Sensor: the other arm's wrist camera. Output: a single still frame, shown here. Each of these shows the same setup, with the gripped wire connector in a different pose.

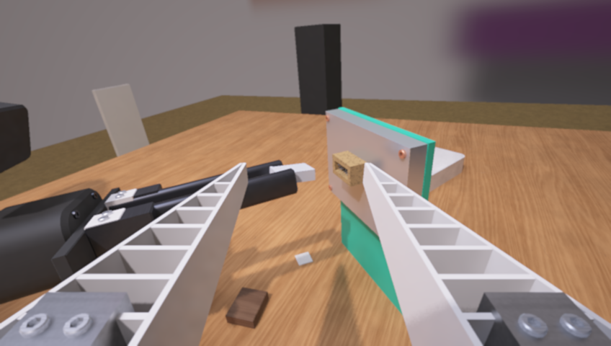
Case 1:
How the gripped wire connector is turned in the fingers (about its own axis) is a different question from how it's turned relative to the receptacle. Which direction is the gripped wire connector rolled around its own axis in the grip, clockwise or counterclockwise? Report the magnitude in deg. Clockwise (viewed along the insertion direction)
1° clockwise
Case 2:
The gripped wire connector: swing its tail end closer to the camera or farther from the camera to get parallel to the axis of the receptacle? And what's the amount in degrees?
3° farther
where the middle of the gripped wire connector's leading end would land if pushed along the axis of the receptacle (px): (339, 164)

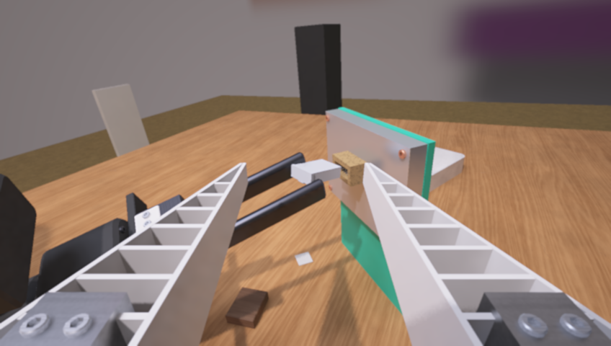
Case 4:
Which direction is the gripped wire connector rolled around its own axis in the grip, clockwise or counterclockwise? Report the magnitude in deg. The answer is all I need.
22° counterclockwise
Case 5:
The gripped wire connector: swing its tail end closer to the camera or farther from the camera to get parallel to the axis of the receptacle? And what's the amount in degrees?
19° farther
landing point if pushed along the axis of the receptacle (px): (345, 164)

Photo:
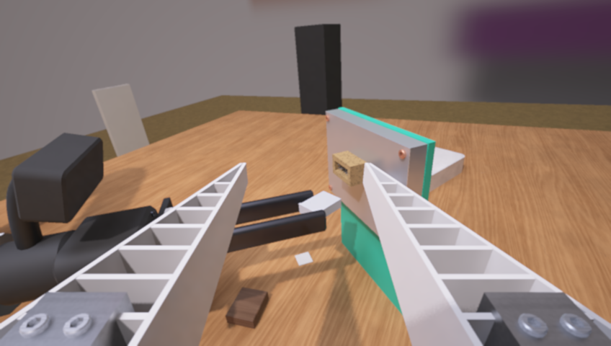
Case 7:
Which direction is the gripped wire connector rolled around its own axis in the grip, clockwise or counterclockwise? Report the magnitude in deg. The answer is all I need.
0°
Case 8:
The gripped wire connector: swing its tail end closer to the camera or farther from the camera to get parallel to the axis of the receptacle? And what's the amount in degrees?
17° farther
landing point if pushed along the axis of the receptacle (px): (336, 197)

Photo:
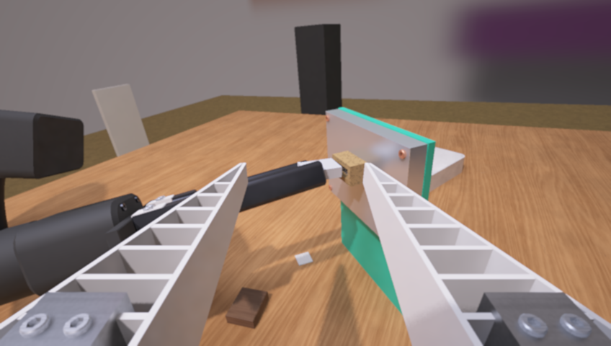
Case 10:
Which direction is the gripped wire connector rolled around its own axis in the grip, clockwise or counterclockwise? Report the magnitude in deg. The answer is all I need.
18° clockwise
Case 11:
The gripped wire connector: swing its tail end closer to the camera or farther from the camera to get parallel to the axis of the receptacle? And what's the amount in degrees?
2° closer
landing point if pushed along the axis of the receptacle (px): (340, 166)
